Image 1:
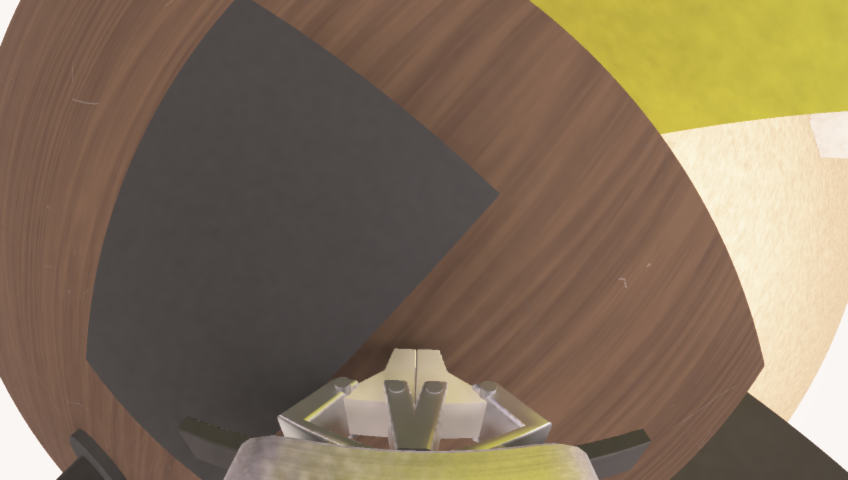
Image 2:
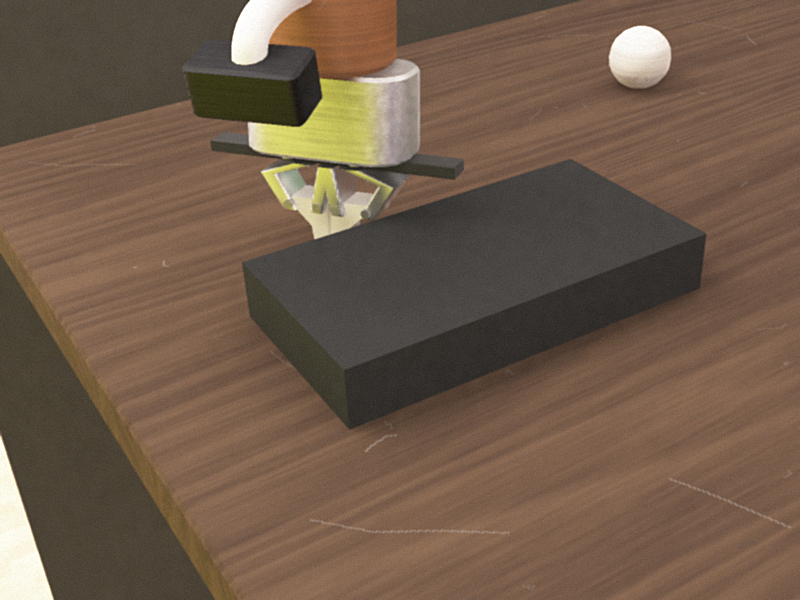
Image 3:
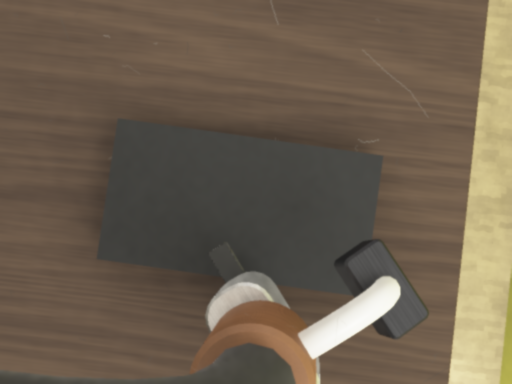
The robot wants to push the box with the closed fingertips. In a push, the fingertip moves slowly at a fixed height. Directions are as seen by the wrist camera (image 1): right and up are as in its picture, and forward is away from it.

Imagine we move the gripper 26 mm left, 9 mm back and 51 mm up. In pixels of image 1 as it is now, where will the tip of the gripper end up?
(330, 218)

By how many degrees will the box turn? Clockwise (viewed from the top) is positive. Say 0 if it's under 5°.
-29

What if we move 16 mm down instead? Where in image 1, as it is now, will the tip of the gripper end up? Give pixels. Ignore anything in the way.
(416, 405)

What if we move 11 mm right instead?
(447, 367)

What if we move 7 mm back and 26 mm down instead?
(416, 438)

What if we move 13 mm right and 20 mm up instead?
(453, 312)
